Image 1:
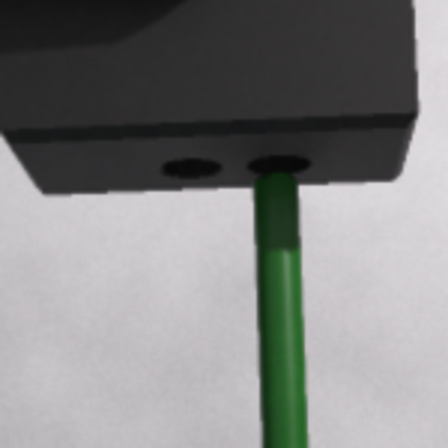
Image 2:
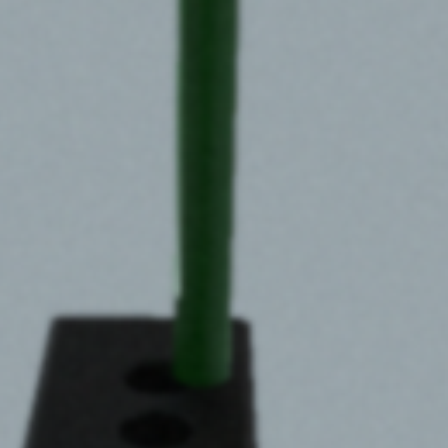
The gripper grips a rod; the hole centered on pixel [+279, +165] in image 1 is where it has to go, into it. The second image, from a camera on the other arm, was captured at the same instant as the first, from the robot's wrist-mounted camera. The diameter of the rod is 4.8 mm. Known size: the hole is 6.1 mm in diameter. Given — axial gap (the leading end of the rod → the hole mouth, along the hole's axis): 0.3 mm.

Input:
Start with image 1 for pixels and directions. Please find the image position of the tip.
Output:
[275, 179]

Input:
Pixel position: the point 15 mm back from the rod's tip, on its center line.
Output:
[280, 323]

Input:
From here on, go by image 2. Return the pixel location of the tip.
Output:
[201, 376]

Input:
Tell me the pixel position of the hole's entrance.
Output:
[159, 376]

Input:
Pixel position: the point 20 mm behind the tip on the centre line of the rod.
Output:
[205, 155]

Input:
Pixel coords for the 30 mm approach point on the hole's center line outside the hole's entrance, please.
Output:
[160, 35]

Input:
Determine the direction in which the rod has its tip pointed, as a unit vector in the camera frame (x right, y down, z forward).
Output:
[0.03, 0.90, 0.44]

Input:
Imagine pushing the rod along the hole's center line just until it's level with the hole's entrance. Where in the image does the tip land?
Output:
[201, 379]

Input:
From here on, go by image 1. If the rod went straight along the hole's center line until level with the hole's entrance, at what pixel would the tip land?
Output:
[275, 176]

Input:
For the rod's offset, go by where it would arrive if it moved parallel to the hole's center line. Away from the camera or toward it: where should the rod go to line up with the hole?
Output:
Toward it

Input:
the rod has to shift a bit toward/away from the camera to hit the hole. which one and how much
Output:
toward, 3.6 mm

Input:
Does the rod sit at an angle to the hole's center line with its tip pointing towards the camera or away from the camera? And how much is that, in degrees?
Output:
0°

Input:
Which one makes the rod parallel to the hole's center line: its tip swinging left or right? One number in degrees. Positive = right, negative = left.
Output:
0
